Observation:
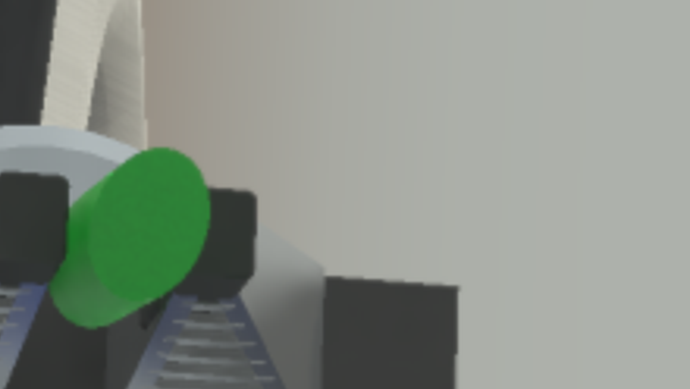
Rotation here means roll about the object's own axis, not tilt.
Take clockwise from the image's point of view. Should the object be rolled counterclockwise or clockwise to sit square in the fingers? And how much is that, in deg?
Counterclockwise, 17.0°
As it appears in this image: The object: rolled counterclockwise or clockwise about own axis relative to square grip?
Clockwise
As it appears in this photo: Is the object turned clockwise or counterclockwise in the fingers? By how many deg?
Clockwise, 17.0°
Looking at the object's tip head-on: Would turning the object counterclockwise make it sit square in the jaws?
Yes
